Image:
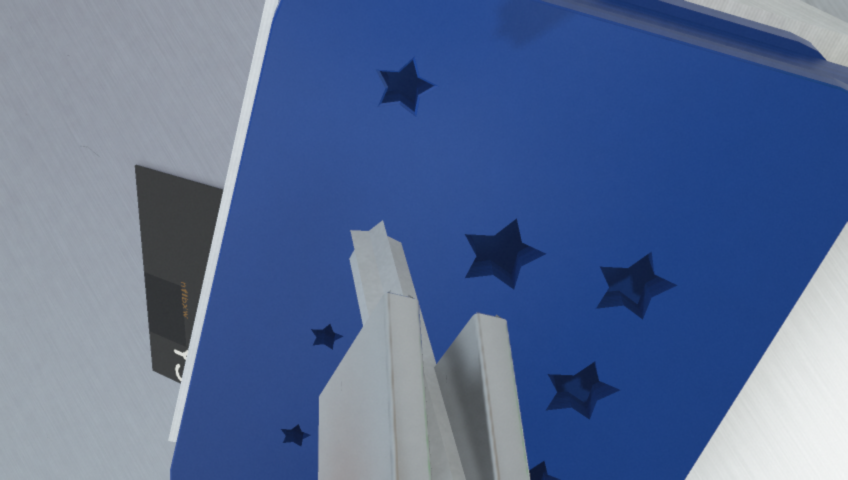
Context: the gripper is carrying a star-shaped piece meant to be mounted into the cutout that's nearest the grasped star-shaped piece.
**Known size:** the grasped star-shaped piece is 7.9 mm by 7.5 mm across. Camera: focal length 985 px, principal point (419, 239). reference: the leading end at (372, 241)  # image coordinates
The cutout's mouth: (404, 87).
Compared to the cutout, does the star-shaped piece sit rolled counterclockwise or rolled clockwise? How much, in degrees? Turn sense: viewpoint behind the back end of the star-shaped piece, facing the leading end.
Clockwise, 5 degrees

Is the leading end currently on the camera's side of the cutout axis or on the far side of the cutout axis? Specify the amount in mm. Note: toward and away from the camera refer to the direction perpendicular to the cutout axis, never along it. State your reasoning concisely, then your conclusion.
Leading end at (372, 241), cutout at (404, 87)
Gap along the axis ≈ 35.3 mm
Pushed straight in, it lands at (375, 131)
Its miss has a component of 44.3 px away from the camera
Scale that way ≈ 5.22 px/mm
Offset = 44.3 / 5.22 = 8.5 mm
Final answer: Far side, 8.5 mm

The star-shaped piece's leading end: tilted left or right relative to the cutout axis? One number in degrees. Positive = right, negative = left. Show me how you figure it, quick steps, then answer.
Leading end at (372, 241)
10 mm back along its center line: (381, 280)
If it were straight, that would be at (371, 281)
The difference has a component of 10.6 px right
At about 7.25 px/mm, that's 10.6 / 7.25 = 1.5 mm
Its back end leans asin(1.5 / 10) = 9° that way, so its leading end points left
Final answer: -9

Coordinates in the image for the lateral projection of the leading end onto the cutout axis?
(407, 192)

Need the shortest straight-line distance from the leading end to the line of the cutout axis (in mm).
9.9 mm
